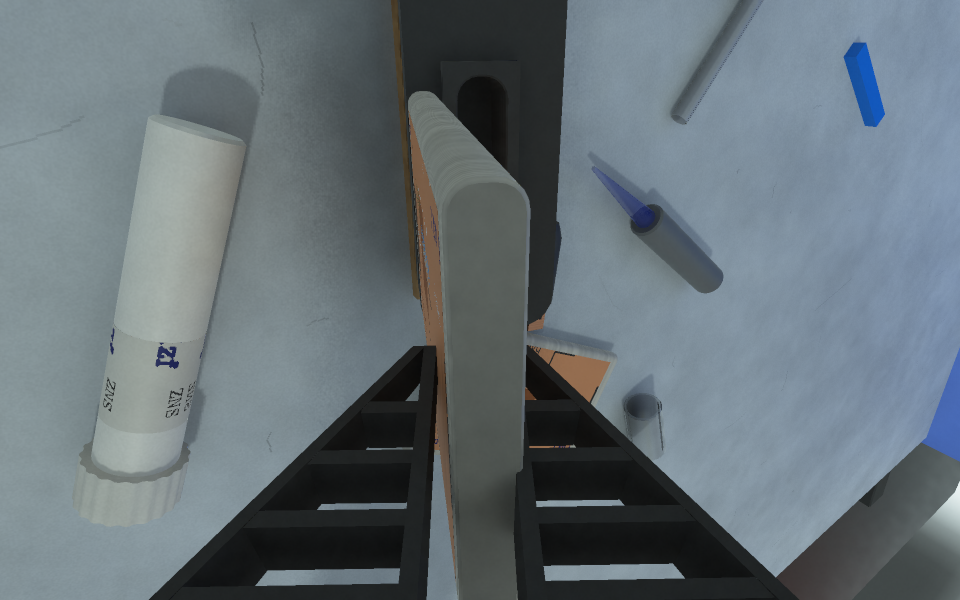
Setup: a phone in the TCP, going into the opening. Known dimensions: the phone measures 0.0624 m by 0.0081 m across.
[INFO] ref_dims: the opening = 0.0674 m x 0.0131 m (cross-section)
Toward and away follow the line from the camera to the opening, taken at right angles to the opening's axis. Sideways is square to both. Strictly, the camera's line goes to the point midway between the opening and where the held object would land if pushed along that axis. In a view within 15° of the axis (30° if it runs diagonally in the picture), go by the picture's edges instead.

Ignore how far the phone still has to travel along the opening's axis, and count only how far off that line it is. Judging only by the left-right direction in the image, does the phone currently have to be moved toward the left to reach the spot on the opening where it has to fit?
No

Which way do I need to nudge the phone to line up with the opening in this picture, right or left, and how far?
Right, 14.7 mm
